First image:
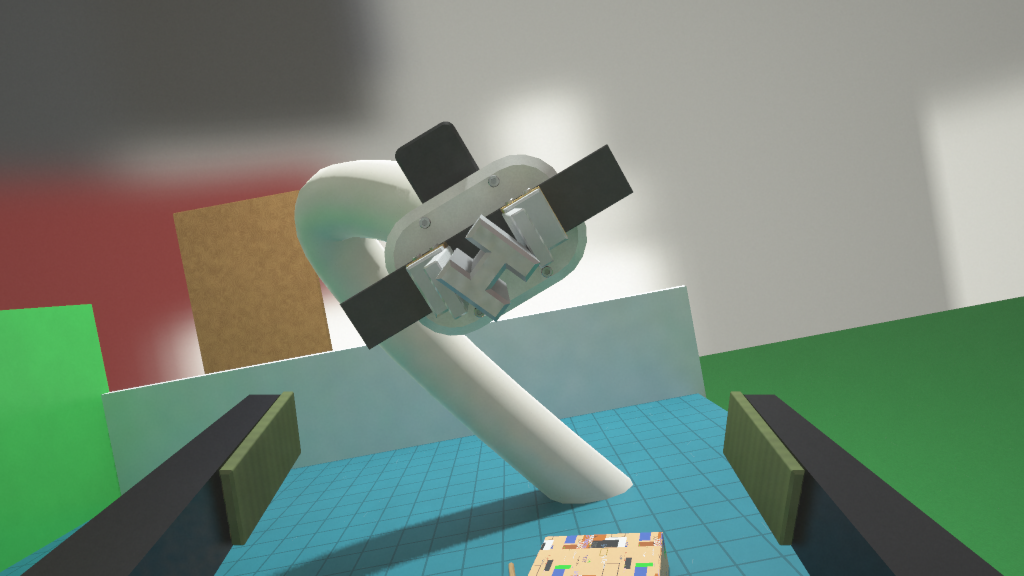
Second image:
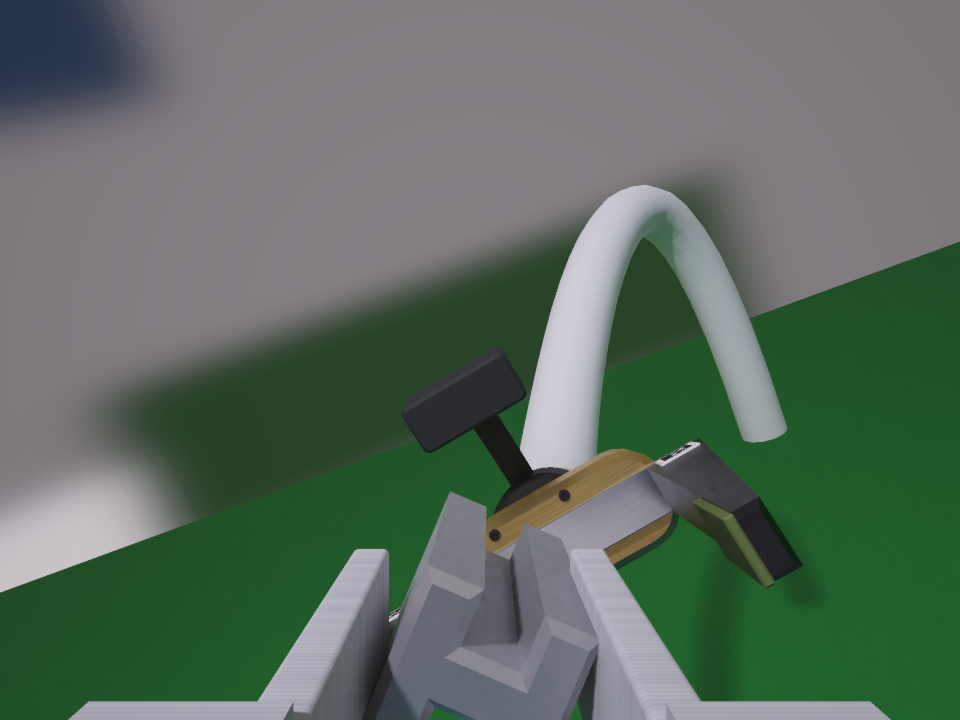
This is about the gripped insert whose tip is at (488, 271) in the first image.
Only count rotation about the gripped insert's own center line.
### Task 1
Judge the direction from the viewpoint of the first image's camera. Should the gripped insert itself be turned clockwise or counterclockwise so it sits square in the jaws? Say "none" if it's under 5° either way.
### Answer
Clockwise

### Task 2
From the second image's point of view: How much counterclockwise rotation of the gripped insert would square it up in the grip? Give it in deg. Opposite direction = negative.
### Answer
23

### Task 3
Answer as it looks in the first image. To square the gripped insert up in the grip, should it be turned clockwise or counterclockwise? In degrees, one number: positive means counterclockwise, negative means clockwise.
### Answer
-23

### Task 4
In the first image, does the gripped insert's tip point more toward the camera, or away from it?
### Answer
Toward

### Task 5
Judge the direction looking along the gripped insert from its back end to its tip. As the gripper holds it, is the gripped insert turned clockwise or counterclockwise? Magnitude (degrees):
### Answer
Clockwise, 23°
